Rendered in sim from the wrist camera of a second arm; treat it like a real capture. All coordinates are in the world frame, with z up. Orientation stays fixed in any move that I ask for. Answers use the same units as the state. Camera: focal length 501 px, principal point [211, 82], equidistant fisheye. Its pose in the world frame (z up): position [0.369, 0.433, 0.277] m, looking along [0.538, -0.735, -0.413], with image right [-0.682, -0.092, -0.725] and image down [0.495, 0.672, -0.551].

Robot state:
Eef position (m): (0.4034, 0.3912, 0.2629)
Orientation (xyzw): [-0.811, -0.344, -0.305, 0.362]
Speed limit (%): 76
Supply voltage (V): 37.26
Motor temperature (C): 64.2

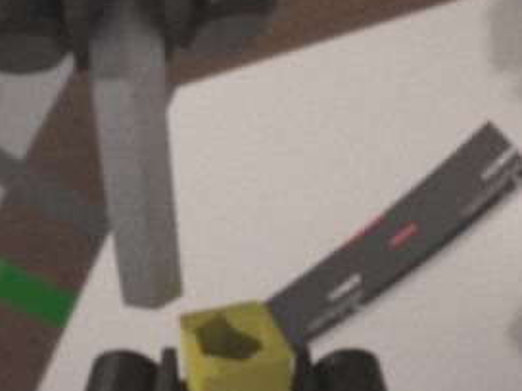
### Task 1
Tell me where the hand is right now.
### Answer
(0.4034, 0.3912, 0.2629)
